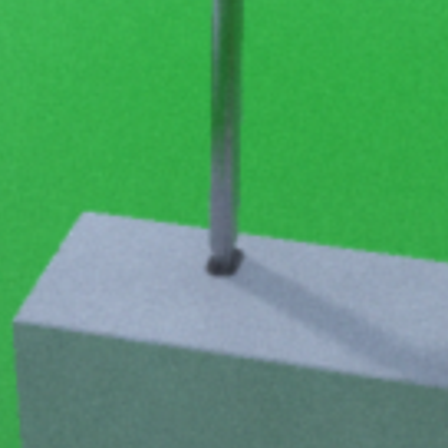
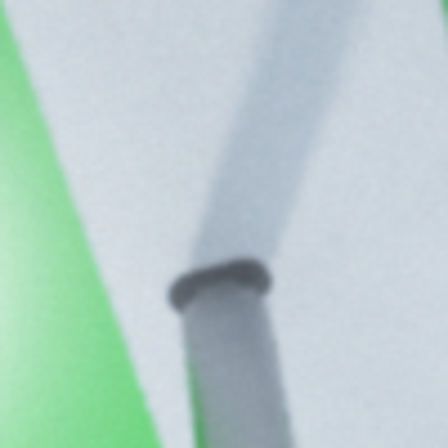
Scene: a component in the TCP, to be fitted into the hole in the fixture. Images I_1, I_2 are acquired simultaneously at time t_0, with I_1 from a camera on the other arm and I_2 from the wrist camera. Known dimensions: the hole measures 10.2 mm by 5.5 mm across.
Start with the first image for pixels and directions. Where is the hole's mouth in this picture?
(225,261)

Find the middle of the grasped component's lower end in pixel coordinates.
(224,259)

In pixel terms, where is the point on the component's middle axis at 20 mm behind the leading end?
(225,151)

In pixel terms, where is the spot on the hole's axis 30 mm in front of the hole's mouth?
(227,96)

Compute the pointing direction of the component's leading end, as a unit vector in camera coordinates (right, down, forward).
[-0.02, 0.79, 0.62]

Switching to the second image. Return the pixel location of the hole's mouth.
(219,288)

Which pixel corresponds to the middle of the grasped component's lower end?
(221,292)

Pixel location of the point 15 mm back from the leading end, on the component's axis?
(236,394)

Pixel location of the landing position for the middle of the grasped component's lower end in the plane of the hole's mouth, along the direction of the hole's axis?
(220,289)

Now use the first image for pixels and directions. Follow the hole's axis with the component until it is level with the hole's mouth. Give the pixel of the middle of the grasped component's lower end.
(224,261)
